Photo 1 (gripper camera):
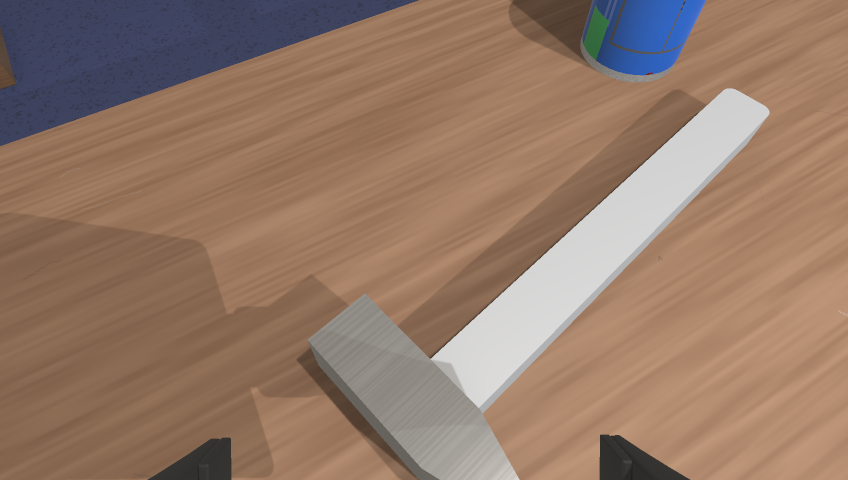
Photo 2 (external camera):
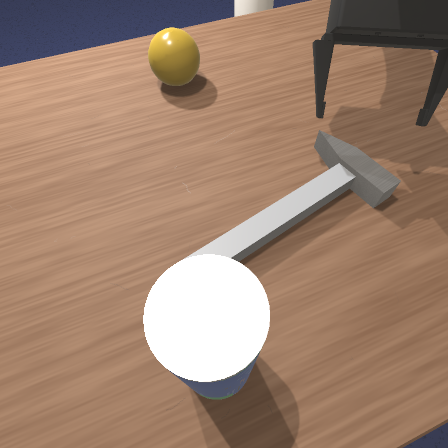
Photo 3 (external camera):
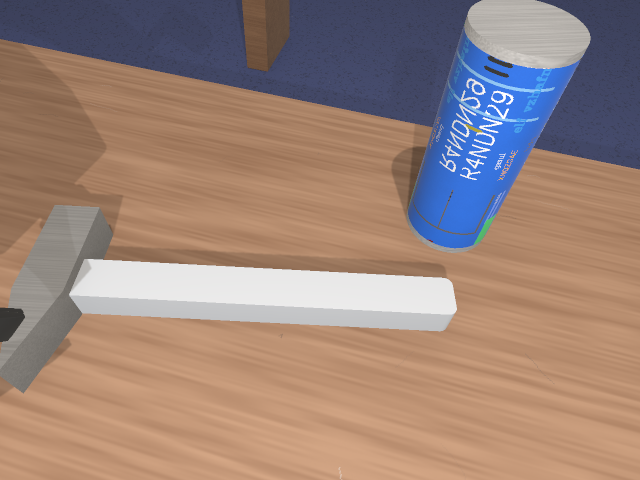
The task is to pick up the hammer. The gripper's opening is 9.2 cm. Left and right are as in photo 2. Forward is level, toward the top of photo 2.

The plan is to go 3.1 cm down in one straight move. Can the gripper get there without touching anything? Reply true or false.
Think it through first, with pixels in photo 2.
Path of the gripper's tip: (369, 121) to (358, 145)
Height above the table: 5.7 cm to 2.6 cm
Nothing is in the way.
Answer: true
